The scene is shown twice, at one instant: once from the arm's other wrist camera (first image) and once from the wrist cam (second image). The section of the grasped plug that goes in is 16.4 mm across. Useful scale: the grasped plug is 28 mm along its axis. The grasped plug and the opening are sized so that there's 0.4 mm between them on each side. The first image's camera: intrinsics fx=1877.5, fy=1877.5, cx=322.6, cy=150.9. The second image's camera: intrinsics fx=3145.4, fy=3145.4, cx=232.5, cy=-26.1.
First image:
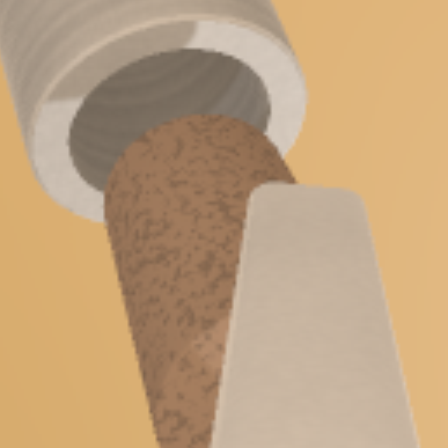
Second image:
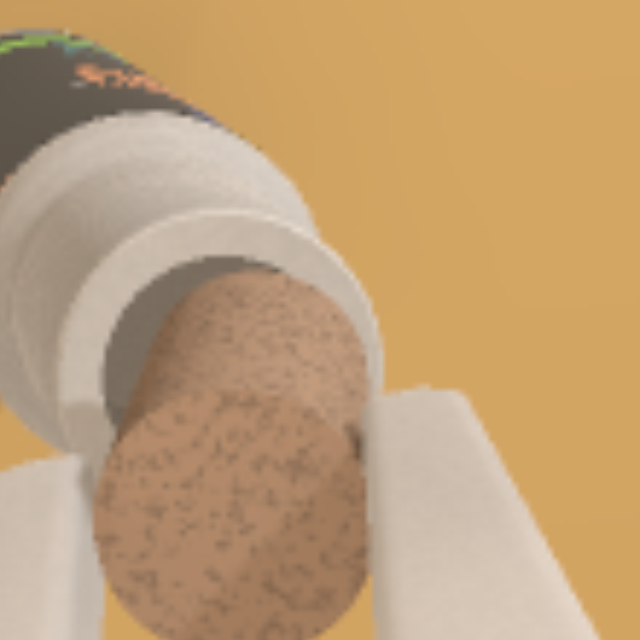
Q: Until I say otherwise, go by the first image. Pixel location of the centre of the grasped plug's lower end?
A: (196, 196)
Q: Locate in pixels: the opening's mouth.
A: (170, 128)
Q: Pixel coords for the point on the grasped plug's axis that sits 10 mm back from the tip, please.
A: (222, 262)
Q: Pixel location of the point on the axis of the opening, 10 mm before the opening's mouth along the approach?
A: (201, 213)
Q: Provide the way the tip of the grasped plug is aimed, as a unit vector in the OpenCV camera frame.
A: [-0.26, -0.48, 0.84]
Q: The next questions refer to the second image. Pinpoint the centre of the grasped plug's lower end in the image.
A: (257, 376)
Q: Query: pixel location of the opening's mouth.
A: (221, 374)
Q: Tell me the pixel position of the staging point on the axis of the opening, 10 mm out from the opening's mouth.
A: (246, 402)
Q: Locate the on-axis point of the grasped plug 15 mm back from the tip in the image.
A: (246, 450)
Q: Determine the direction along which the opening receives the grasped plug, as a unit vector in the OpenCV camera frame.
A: [-0.17, -0.06, 0.98]
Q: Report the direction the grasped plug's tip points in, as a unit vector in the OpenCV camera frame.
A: [0.06, -0.19, 0.98]
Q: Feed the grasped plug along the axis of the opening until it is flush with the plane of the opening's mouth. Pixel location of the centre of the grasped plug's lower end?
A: (241, 359)
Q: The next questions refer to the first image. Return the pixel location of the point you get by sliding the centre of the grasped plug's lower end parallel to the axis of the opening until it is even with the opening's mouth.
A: (177, 142)
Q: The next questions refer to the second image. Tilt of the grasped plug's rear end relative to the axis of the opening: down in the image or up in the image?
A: down
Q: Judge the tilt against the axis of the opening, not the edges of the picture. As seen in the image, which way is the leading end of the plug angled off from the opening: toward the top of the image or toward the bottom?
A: top
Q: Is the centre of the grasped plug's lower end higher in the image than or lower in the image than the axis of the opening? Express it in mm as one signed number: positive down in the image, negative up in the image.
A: -1
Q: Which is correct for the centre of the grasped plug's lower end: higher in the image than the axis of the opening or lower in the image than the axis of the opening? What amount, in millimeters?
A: 1 mm higher
